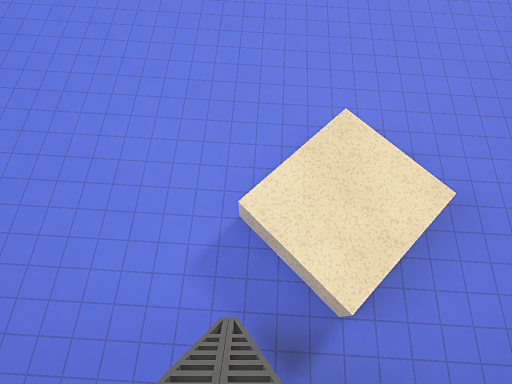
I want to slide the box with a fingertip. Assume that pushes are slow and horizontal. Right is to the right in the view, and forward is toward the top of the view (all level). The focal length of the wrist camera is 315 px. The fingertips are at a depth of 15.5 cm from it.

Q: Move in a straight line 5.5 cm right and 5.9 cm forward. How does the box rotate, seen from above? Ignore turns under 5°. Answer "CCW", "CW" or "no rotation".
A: no rotation

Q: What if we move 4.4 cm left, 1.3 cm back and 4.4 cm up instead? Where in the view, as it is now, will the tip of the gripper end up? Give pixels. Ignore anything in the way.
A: (94, 374)
